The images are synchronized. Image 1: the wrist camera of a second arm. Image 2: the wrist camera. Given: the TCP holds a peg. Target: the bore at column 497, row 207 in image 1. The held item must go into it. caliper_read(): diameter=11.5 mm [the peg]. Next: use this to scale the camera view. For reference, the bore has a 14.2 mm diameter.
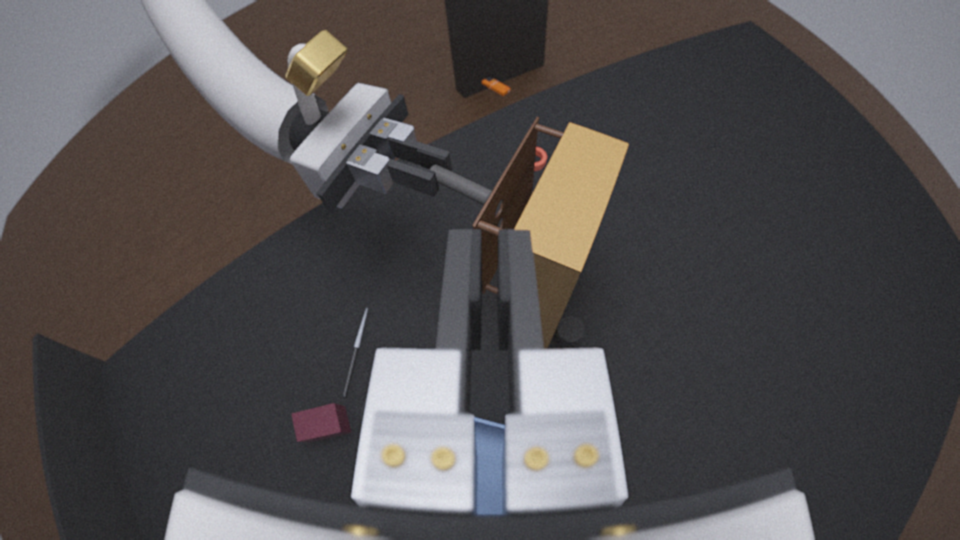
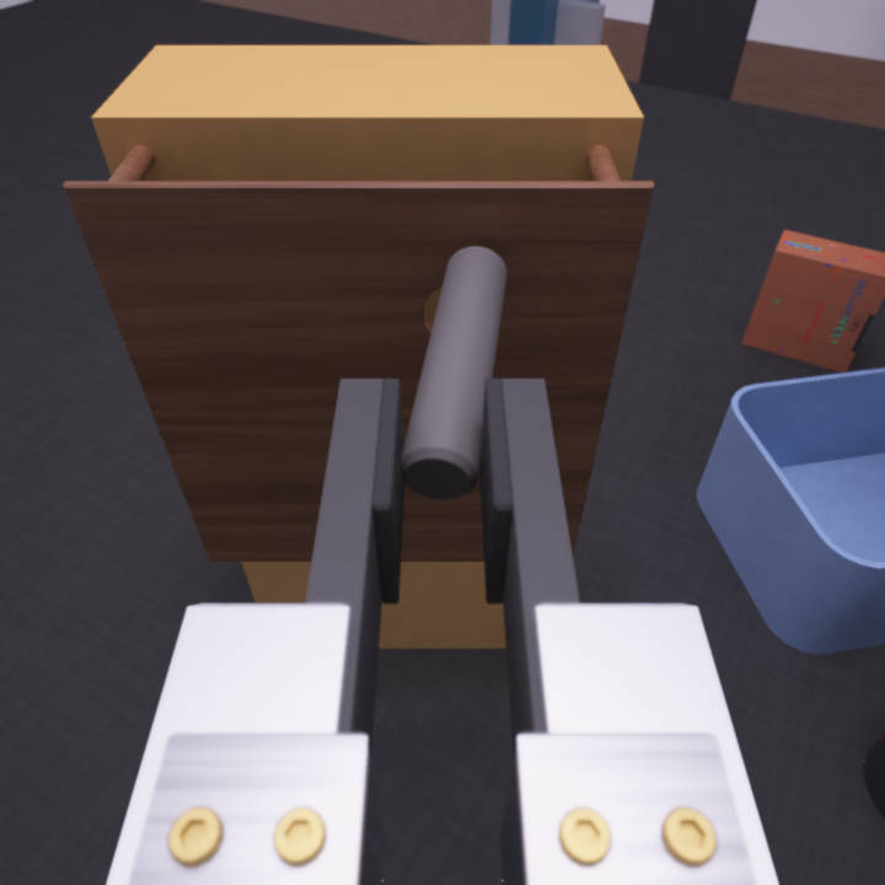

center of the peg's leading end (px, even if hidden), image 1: (490, 199)
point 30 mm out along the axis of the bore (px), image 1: (460, 193)
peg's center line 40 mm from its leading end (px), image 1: (445, 177)
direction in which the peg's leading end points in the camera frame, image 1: [0.83, 0.47, -0.32]
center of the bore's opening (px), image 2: (457, 313)
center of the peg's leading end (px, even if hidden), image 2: (477, 269)
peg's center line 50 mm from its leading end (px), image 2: (439, 468)
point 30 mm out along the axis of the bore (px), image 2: (460, 412)
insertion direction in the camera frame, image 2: [0.00, -0.71, 0.71]
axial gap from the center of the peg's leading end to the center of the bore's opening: 3 mm
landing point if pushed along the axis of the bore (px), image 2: (476, 261)
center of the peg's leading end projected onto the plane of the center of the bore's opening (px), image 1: (494, 201)
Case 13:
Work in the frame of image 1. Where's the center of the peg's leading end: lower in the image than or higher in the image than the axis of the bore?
higher
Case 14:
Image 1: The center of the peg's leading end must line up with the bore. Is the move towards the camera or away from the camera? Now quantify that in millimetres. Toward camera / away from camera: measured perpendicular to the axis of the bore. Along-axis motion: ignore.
away, 12 mm
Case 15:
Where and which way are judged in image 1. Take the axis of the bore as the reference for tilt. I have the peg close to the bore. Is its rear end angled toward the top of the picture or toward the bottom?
Top
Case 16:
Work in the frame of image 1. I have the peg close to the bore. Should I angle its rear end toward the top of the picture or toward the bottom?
Bottom
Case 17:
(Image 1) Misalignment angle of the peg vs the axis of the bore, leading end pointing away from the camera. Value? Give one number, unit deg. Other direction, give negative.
-7
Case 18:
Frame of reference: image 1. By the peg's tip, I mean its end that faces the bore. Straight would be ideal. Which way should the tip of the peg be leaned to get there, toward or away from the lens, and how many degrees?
Away from the lens, 7°
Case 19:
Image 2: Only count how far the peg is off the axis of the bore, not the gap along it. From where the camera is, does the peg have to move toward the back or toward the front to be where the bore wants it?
back
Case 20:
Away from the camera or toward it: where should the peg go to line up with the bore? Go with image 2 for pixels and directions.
Away from it
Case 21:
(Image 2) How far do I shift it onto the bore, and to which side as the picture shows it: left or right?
4 mm to the left
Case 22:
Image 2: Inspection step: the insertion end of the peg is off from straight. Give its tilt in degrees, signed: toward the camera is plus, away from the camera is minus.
3°
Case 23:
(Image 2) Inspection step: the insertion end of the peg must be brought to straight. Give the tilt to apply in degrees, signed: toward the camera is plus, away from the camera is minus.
-3°
